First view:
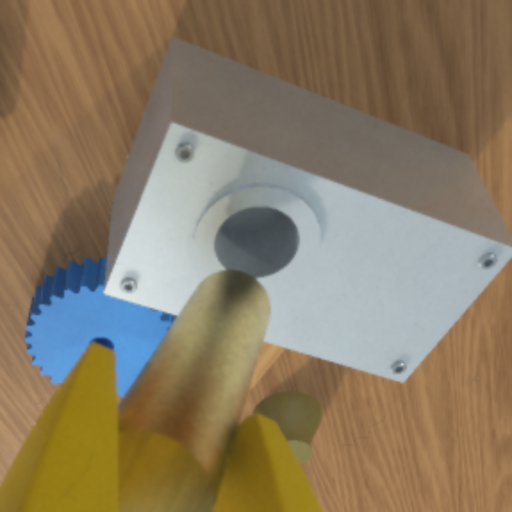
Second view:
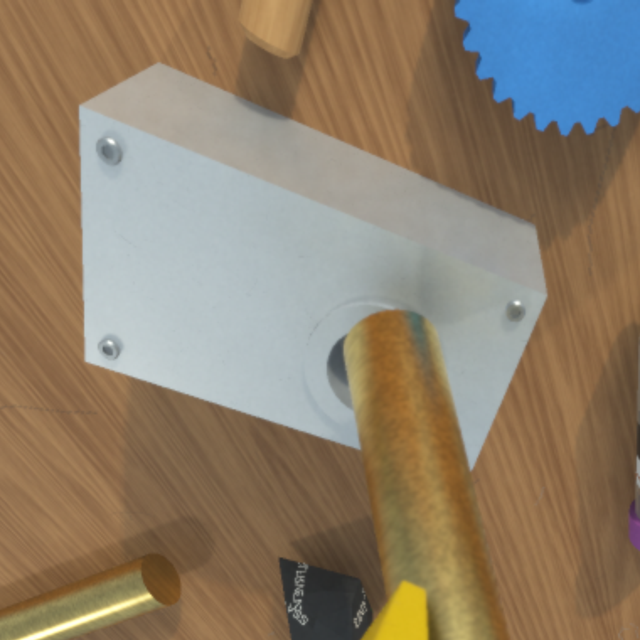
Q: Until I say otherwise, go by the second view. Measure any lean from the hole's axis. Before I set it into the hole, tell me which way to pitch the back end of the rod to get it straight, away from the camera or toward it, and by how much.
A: Toward the camera by 19°

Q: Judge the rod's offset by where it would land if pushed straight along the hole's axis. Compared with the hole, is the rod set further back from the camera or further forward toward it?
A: Further forward

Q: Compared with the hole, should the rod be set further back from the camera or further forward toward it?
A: Further back

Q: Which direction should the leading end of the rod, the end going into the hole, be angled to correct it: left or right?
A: right

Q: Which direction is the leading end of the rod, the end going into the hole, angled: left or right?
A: left

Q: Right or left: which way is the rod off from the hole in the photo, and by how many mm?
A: Right, 3.0 mm

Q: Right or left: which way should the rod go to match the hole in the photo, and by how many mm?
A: Left, 3.0 mm
